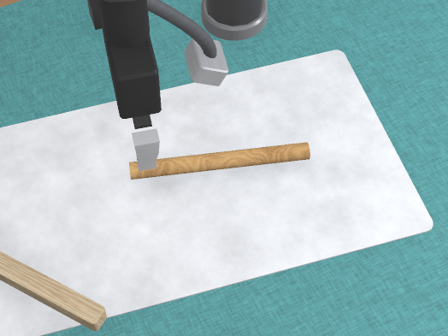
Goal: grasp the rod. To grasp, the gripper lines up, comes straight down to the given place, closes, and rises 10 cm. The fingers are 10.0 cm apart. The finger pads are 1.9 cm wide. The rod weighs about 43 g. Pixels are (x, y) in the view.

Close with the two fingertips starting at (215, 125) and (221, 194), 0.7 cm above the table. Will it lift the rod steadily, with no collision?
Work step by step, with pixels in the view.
Way in: clear.
The fingers overlap it by 1.4 cm from their tips.
Width at the pads: 2.1 cm
Once gripped, the pads press on it head-on.
Weight: about 43 g
Center of mass: (219, 160), 0.1 cm horizontally from the middle of where it's gripped
The pads can hold that.
Answer: Yes.
